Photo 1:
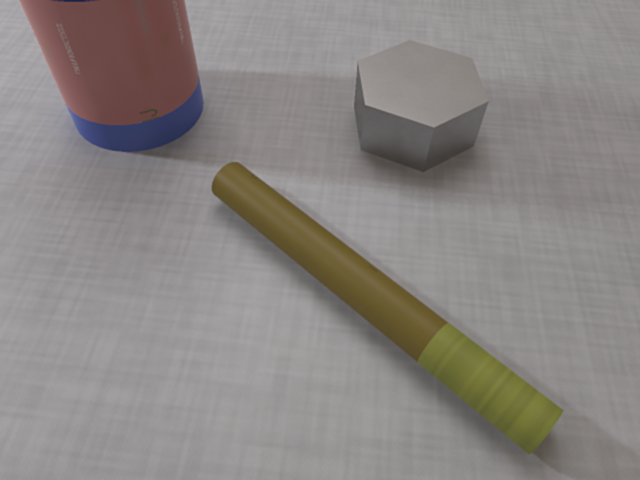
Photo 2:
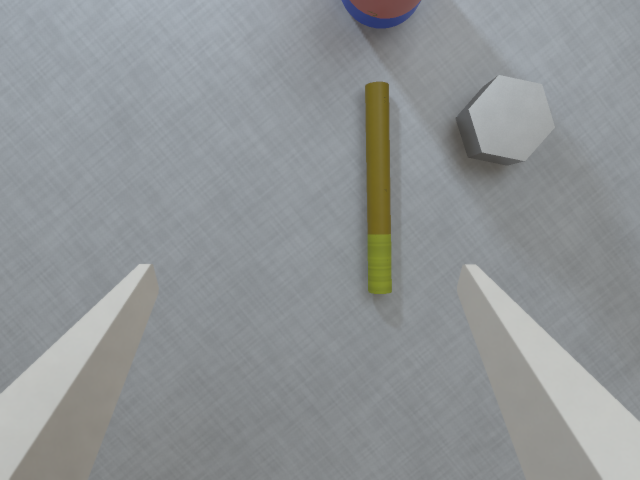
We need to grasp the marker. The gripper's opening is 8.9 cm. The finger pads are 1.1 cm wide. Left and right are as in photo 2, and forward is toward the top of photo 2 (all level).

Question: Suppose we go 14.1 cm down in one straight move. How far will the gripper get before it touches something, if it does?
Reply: All the way
